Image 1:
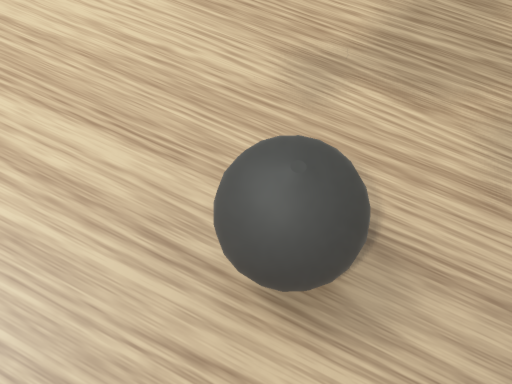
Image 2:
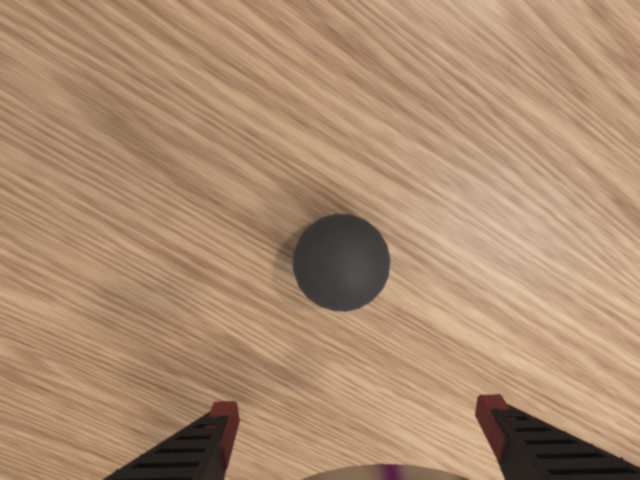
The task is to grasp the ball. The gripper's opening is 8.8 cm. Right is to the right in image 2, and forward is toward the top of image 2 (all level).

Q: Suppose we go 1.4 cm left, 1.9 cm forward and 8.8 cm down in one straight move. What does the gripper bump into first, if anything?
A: Nothing
